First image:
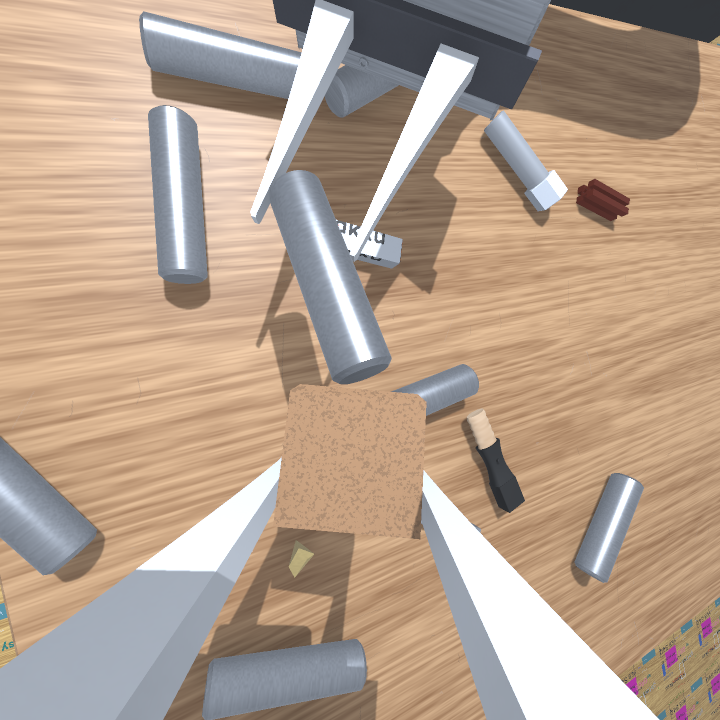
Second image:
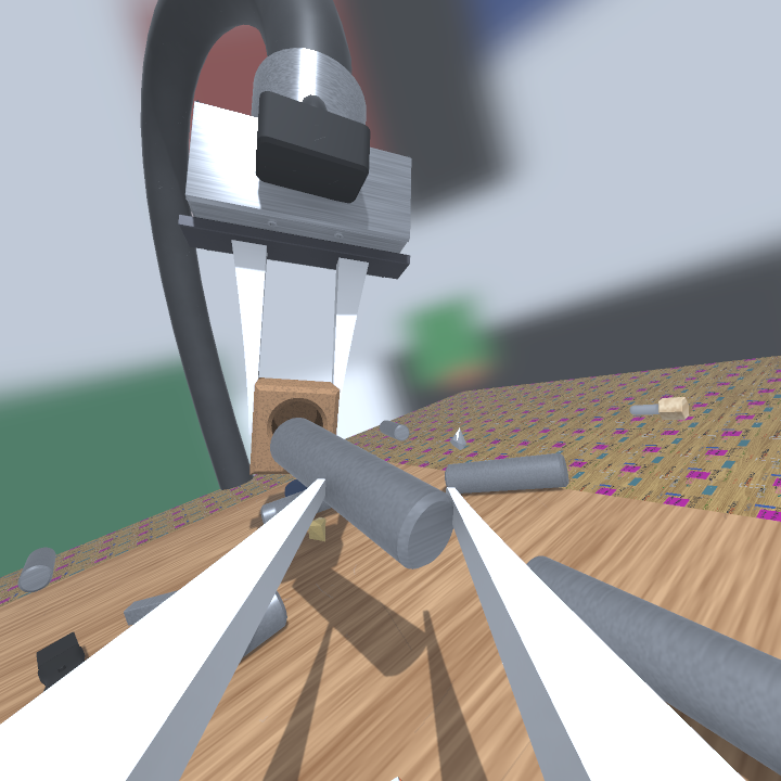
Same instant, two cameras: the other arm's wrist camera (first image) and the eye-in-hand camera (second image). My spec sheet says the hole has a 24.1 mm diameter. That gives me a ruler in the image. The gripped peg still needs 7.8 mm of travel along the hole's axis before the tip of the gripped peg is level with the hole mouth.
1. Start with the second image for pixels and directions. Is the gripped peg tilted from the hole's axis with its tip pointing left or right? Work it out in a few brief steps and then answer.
Tip at [292, 441]
50 mm back along its center line: [357, 483]
If it were straight, that would be at [297, 480]
The difference has a component of 61.6 px right
At about 2.99 px/mm, that's 61.6 / 2.99 = 20.6 mm
Its back end leans asin(20.6 / 50) = 24° that way, so its tip points left
=> left
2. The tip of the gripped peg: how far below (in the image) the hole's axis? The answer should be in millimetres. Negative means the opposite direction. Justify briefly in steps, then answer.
Tip at [292, 441], hole at [297, 427]
Gap along the axis ≈ 7.8 mm
Pushed straight in, it lands at [292, 436]
Its miss has a component of 9.5 px down in the image
Scale that way ≈ 2.05 px/mm
Offset = 9.5 / 2.05 = 4.6 mm
=> +4.6
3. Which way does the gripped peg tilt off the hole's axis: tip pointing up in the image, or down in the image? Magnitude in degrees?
up, 6°
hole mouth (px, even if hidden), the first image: [356, 394]
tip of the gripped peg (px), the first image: [364, 374]
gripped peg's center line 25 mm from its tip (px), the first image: [341, 314]
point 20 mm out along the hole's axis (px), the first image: [361, 338]
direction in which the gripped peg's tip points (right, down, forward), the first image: [0.34, 0.91, -0.24]
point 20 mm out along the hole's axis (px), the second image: [299, 437]
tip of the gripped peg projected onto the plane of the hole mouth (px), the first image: [362, 396]
